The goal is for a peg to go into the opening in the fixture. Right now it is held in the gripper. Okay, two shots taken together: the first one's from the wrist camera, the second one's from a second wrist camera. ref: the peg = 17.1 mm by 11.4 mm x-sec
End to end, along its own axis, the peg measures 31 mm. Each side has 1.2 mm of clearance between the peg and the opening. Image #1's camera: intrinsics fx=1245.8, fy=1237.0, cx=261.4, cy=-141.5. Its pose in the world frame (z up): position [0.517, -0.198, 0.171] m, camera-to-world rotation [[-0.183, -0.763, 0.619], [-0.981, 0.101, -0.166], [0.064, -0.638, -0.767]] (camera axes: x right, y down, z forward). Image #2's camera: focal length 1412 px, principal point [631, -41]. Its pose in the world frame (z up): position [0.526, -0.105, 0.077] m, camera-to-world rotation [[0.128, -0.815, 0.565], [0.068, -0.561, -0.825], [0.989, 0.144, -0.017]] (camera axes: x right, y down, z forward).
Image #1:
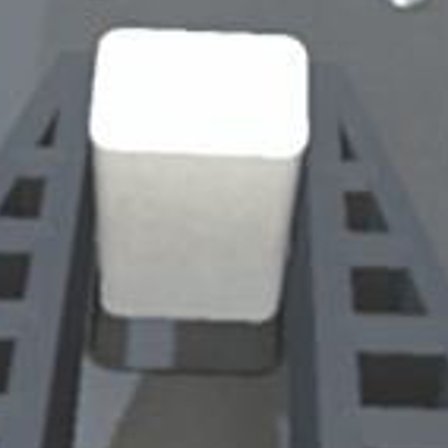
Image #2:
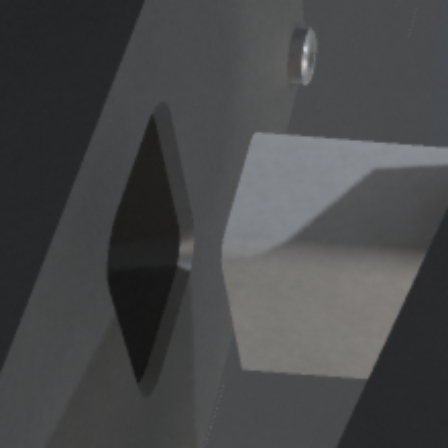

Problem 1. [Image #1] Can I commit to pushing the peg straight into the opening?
Yes. It's lined up and straight, so slide it straight in.
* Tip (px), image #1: [192, 262]
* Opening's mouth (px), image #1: [188, 299]
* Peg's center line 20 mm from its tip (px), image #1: [197, 158]
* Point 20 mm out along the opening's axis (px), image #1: [193, 202]
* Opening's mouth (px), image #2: [155, 251]
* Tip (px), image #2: [250, 252]
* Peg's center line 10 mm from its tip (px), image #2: [382, 263]
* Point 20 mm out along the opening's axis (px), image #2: [422, 272]
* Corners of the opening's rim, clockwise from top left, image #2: [161, 96], [194, 248], [148, 400], [106, 255]
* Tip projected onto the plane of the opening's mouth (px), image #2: [157, 245]
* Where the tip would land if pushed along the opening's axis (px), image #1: [190, 293]
